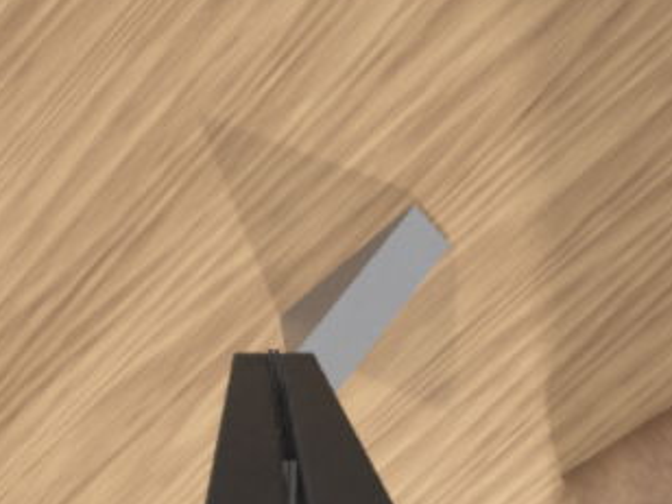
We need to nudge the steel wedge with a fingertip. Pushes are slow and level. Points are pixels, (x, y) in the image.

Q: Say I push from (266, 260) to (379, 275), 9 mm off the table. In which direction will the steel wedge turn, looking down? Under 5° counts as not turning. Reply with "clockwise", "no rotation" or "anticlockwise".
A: clockwise
